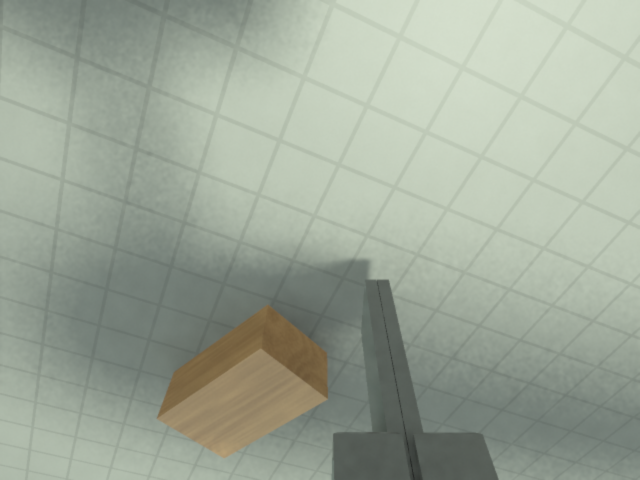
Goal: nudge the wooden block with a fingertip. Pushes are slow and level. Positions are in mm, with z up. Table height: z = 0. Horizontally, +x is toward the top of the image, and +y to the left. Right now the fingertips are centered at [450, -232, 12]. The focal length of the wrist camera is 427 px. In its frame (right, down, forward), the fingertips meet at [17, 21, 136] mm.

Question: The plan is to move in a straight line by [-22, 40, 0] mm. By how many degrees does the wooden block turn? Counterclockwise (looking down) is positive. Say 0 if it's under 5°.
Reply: 9
